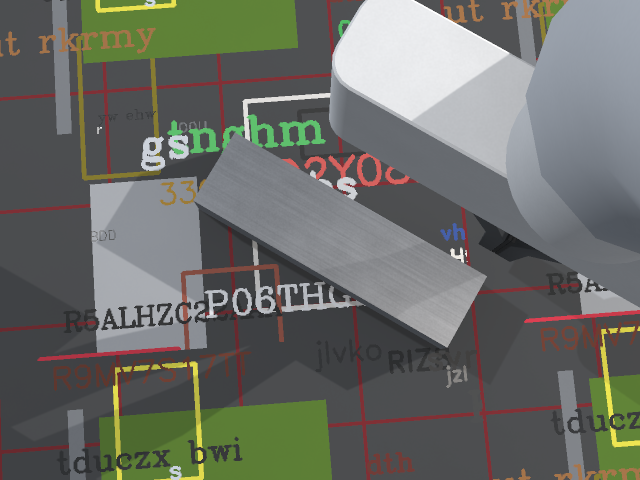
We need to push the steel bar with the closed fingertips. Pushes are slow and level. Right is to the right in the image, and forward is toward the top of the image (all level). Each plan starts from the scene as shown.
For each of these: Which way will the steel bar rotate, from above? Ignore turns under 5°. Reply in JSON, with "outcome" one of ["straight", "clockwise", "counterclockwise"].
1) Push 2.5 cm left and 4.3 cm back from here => {"outcome": "clockwise"}
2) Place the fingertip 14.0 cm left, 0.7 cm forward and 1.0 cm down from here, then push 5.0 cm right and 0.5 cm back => {"outcome": "clockwise"}
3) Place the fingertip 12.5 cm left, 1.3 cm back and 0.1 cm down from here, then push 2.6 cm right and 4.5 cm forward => {"outcome": "clockwise"}
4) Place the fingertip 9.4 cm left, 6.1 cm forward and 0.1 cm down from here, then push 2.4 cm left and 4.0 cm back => {"outcome": "counterclockwise"}
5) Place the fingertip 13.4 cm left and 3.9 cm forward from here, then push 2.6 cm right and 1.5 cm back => {"outcome": "straight"}
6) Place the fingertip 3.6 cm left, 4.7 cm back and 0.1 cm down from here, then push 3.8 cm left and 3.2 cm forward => {"outcome": "straight"}
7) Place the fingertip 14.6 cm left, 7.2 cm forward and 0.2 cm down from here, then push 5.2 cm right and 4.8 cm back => {"outcome": "straight"}
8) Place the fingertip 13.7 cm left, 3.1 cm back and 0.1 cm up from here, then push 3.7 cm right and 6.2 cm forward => {"outcome": "clockwise"}
